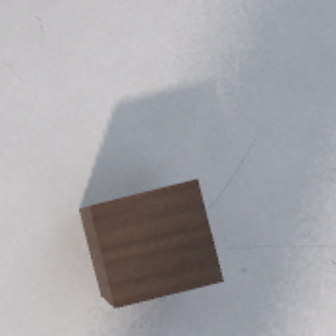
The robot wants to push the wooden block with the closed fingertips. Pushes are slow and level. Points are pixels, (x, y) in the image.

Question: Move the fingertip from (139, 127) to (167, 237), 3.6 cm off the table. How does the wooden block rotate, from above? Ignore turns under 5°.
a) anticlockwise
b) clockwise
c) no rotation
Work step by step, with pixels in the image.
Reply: In the image, it goes mostly down.
The center of mass is at (145, 242). Projected to the push's height, it's at (150, 242).
The push's line passes right of the center of mass.
Pushing down, right of the center of mass, turns it clockwise.
Answer: b
